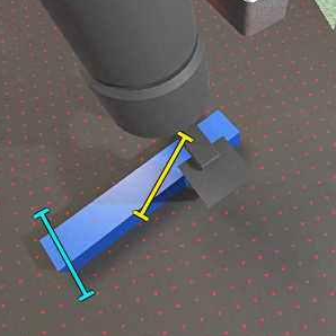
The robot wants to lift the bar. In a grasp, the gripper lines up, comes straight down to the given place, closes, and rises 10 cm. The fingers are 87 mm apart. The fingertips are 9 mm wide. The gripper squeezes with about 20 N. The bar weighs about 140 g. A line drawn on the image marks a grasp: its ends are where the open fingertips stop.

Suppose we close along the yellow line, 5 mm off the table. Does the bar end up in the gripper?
No
